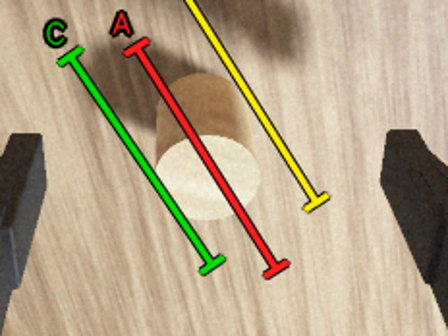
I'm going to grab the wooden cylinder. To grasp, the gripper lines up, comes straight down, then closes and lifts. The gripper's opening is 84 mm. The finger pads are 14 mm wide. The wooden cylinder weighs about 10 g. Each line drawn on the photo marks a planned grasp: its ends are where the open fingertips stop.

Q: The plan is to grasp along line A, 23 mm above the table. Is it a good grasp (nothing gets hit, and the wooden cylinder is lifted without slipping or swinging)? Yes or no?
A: Yes
